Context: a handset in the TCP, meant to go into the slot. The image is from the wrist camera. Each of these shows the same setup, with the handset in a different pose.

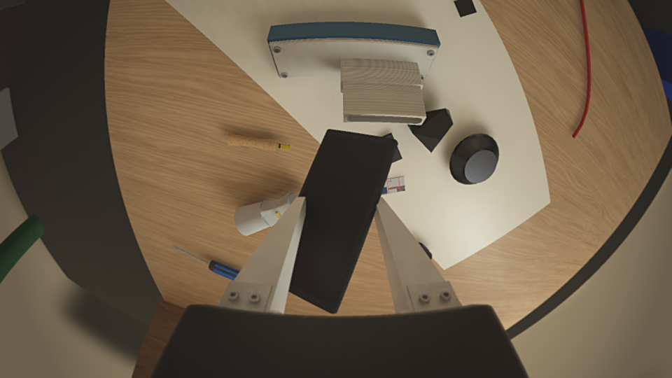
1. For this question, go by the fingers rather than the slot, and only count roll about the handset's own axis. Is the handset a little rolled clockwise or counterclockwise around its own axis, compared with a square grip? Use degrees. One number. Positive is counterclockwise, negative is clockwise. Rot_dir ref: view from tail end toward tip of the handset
22
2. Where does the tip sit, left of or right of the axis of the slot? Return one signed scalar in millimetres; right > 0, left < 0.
-18.1
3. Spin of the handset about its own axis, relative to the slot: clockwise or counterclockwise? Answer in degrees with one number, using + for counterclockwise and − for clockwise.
22
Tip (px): x=361, y=135
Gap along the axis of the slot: 13.0 mm

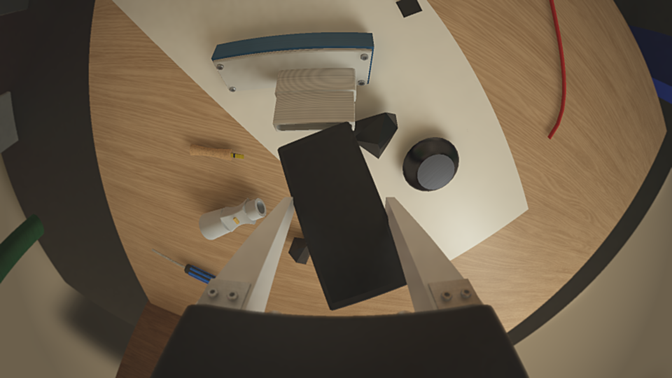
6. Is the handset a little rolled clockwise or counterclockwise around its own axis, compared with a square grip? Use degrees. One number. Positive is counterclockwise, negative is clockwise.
7
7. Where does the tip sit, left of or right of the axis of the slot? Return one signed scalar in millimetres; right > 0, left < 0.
-0.4
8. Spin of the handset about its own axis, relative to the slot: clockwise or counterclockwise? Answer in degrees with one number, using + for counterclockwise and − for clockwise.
7
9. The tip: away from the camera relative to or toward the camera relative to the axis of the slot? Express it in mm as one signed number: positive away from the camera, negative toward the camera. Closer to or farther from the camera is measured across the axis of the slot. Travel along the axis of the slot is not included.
-3.5
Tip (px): x=312, y=135
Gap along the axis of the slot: 9.6 mm
